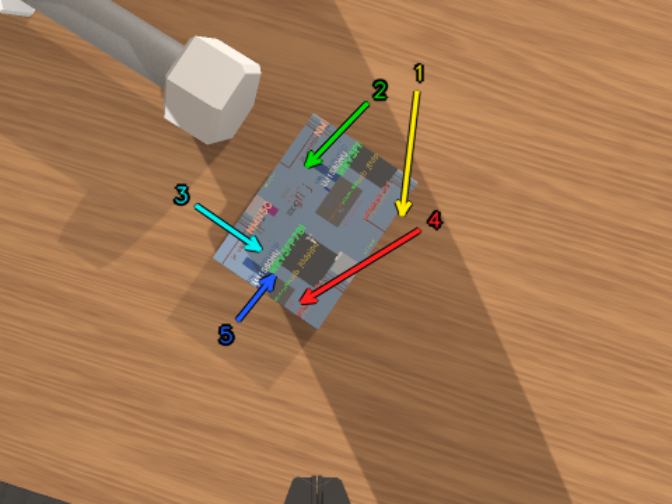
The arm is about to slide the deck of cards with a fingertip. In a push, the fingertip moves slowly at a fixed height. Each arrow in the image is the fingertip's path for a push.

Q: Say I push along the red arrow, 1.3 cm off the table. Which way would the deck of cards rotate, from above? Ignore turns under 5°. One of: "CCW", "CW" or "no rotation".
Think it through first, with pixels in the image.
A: The push goes from (418, 230) to (302, 301).
In the image, it goes mostly left.
The center of mass is at (315, 223).
The push's line passes below the center of mass.
Pushing left, below the center of mass, turns it clockwise.
Answer: CW
